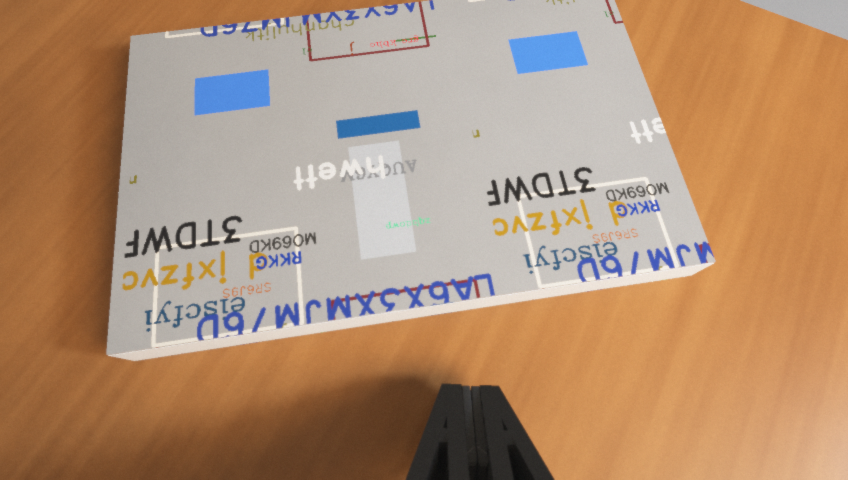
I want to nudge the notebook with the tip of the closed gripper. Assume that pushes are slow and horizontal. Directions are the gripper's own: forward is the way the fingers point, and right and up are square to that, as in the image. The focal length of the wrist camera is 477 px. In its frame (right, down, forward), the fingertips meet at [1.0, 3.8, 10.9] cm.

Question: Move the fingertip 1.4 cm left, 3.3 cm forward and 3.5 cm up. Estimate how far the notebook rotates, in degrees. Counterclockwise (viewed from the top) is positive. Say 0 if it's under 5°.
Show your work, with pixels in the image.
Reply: The push goes from [468, 406] to [415, 212].
In the image, it goes mostly up.
The center of mass is at [396, 150].
The push's line passes through the center of mass.
Pushing up, through the center of mass, slides it with almost no turn.
Answer: 0

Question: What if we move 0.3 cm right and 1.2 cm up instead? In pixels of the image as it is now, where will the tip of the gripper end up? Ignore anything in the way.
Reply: [485, 363]
